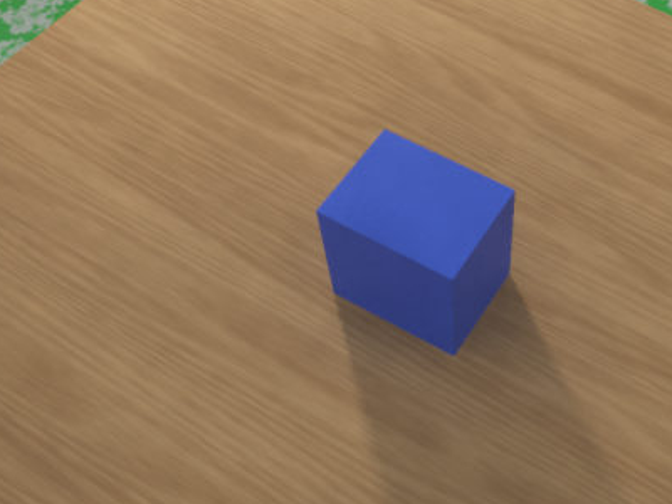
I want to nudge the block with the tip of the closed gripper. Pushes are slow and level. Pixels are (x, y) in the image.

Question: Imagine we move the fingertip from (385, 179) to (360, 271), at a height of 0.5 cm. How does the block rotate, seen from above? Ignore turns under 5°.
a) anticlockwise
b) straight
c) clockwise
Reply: a
